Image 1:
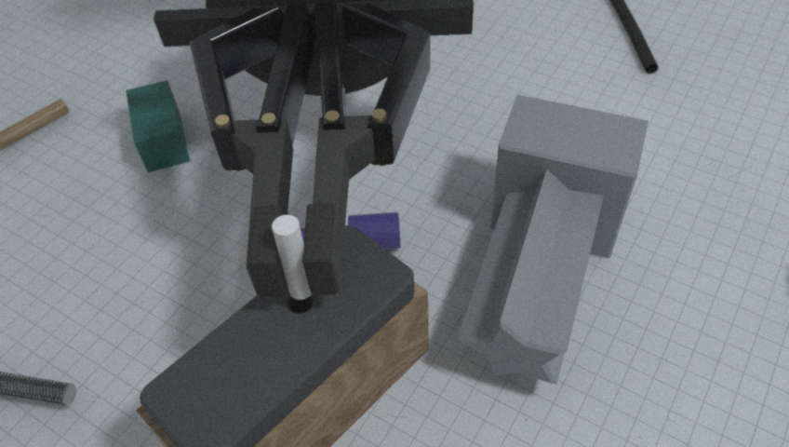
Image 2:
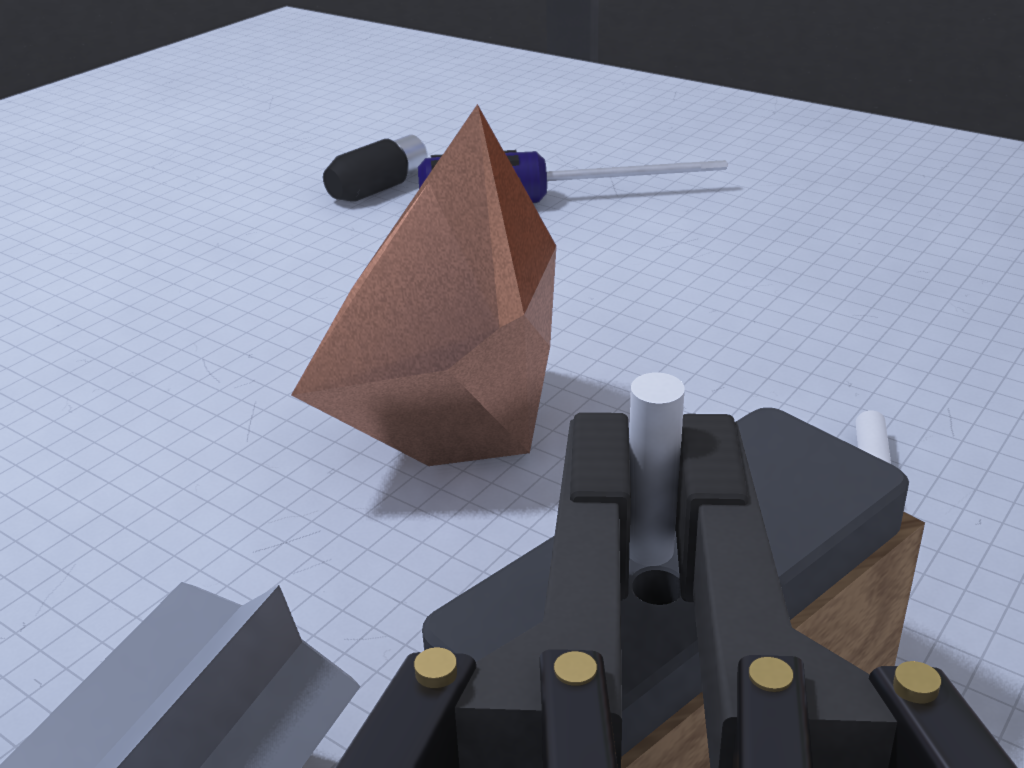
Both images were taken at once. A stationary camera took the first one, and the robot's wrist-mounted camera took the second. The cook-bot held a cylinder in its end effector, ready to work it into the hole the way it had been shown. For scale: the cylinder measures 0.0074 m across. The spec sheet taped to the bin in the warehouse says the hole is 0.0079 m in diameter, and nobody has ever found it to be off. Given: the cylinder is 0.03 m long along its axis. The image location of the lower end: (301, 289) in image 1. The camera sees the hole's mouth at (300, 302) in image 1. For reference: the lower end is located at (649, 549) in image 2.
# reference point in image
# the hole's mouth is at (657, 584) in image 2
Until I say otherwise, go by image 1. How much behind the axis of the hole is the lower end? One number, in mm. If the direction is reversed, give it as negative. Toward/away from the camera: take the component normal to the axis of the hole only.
-0.6
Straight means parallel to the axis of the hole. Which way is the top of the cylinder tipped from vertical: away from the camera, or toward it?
away
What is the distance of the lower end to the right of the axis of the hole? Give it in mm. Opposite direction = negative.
1.4
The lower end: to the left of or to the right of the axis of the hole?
Right
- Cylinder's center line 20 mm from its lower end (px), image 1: (291, 248)
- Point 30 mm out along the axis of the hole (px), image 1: (284, 244)
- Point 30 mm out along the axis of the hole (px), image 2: (665, 428)
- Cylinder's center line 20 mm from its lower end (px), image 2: (654, 446)
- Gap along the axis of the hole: 7.2 mm
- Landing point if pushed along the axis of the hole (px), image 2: (648, 584)
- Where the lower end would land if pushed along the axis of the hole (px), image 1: (304, 302)
